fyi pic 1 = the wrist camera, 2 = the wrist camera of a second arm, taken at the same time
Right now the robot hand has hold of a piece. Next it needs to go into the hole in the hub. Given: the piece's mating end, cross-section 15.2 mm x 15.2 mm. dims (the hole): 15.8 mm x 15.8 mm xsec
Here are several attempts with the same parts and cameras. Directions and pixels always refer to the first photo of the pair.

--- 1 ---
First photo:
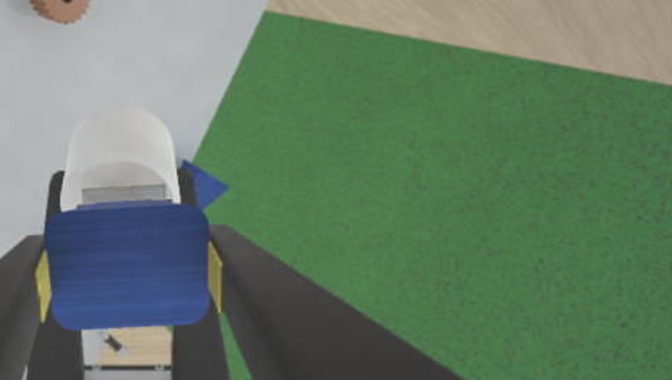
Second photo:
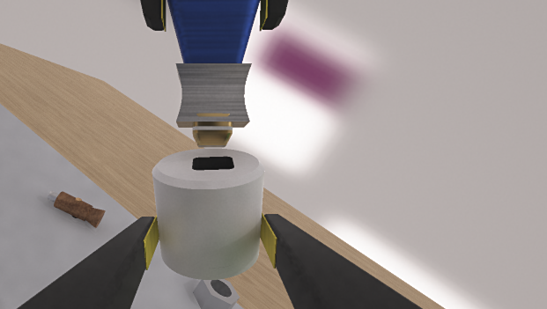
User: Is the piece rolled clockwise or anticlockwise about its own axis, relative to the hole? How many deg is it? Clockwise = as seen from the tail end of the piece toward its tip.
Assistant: 2° anticlockwise
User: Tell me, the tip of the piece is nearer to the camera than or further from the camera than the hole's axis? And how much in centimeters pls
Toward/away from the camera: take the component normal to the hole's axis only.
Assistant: 0.67 cm nearer
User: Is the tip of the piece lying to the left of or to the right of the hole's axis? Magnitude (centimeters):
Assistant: 0.05 cm left
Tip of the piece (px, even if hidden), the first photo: (124, 202)
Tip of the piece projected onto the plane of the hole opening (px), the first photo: (124, 195)

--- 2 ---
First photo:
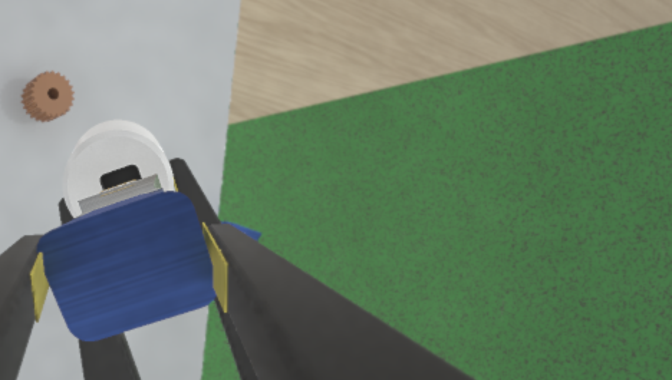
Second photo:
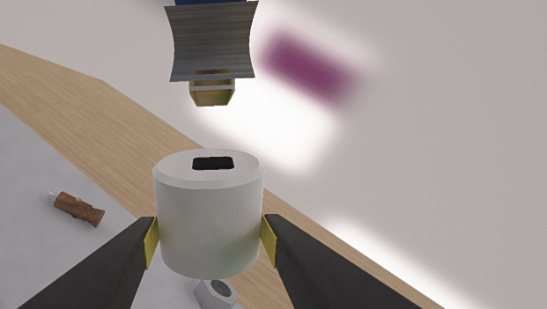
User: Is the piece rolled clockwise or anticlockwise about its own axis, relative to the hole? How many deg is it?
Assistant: 0°
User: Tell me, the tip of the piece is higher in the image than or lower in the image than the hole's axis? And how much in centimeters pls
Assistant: 0.01 cm lower
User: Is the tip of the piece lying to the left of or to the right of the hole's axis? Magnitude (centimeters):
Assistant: 0.00 cm
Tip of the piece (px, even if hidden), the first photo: (124, 202)
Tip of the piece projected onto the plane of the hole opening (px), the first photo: (123, 188)

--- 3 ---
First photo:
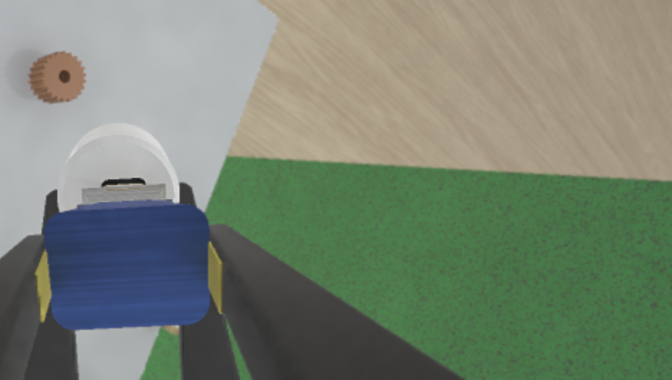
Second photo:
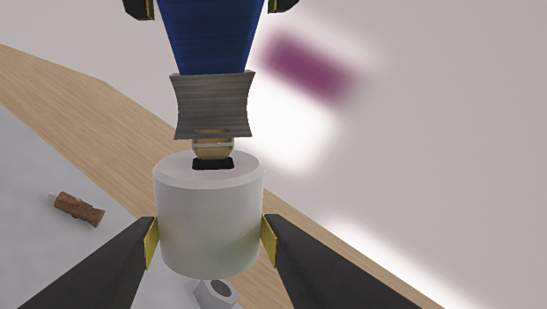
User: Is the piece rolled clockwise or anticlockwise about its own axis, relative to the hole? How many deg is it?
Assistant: 0°
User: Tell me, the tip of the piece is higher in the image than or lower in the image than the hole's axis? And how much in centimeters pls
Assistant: 0.00 cm
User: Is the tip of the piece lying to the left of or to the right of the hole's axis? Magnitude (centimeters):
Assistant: 0.00 cm
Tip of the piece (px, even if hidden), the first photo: (124, 202)
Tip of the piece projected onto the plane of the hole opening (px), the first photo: (124, 200)

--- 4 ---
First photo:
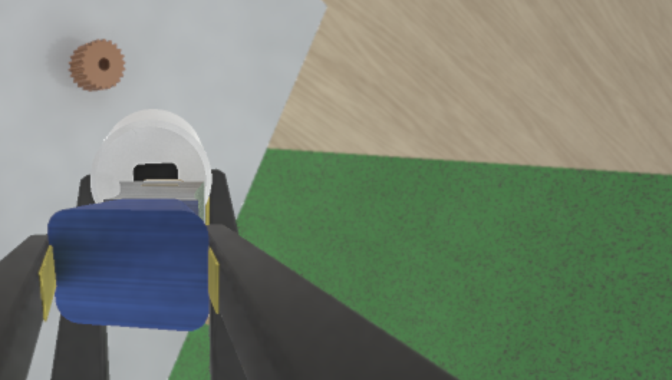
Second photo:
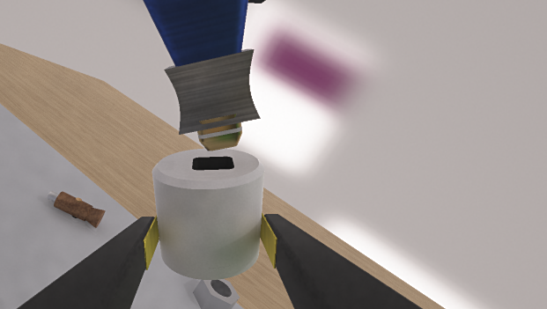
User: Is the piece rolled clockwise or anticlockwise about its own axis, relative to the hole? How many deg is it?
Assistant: 0°
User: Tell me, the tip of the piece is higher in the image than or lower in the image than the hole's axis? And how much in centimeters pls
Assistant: 0.24 cm lower
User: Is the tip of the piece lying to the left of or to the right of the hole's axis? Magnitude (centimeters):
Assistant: 0.35 cm right
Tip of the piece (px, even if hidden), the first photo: (165, 197)
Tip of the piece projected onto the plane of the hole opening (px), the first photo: (165, 192)

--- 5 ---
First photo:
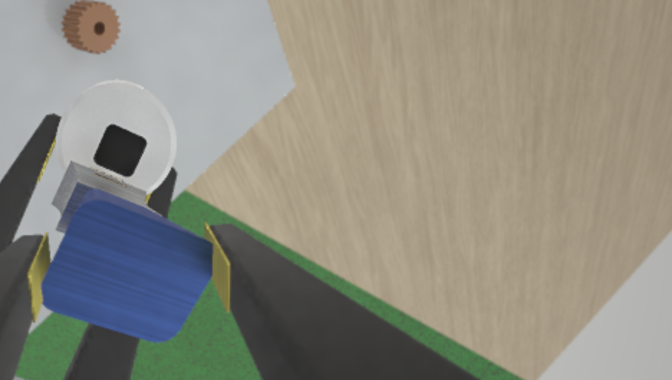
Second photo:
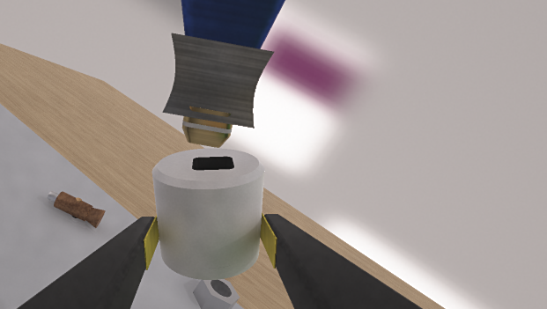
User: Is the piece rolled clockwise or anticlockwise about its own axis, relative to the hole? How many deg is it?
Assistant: 1° clockwise
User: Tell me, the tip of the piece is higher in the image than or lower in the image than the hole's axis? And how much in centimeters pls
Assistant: 1.11 cm lower
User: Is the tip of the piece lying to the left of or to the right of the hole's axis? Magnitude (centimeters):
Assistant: 0.82 cm left
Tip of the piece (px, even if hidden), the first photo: (96, 189)
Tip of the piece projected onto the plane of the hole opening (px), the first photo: (97, 181)

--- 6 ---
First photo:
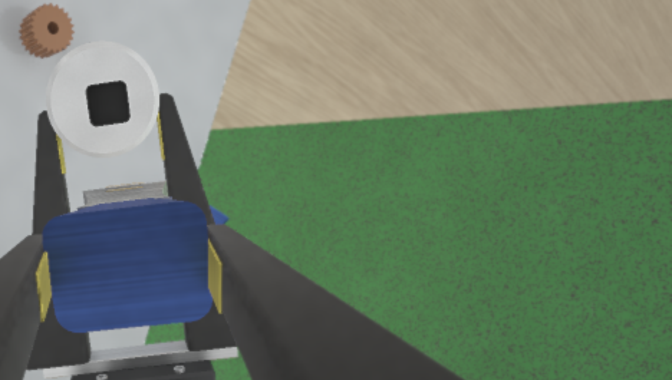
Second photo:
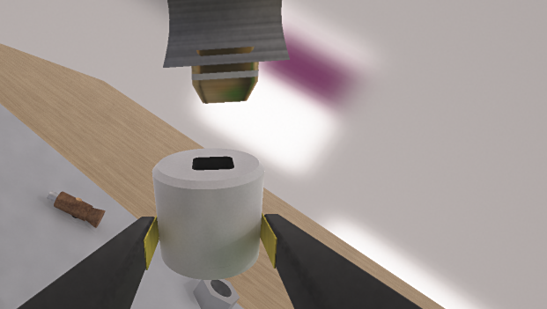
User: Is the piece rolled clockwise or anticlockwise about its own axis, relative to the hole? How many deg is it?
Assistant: 1° clockwise
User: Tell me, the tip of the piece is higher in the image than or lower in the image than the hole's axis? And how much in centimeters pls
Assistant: 3.14 cm lower
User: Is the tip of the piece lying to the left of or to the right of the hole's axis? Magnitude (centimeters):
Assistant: 0.70 cm right
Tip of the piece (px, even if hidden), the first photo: (126, 202)
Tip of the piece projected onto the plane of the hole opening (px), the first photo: (125, 184)
